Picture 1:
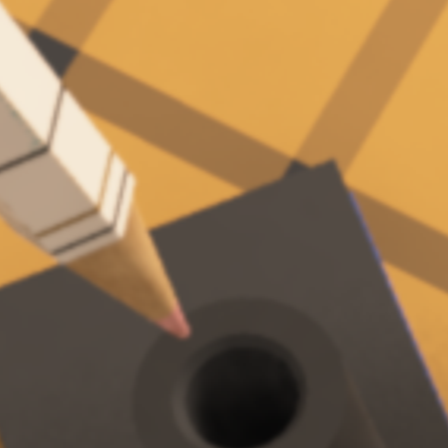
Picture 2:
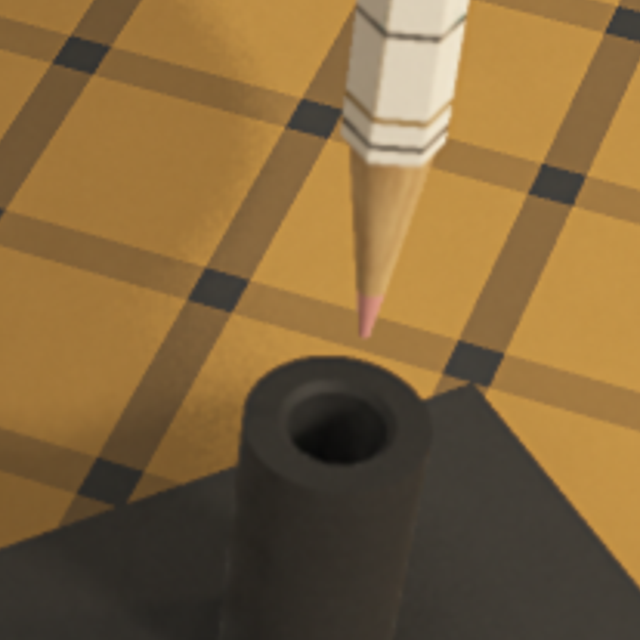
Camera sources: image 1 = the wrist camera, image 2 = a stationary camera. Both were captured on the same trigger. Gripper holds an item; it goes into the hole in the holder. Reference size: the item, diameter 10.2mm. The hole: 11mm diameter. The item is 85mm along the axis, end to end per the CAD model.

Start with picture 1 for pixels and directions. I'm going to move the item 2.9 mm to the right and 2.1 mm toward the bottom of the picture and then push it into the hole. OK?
No. Tilt the item's back end 5° to the right, pivoting on its leading end. Then make that move, and slide it straight in.
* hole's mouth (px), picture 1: (239, 395)
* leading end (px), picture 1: (183, 332)
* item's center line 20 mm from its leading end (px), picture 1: (95, 230)
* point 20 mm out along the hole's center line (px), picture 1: (184, 307)
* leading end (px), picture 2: (364, 334)
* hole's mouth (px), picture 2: (337, 422)
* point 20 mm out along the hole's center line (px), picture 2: (358, 281)
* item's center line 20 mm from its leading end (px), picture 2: (387, 173)
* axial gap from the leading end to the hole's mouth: 10.0 mm
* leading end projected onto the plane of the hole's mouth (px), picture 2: (353, 402)
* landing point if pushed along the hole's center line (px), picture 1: (210, 375)
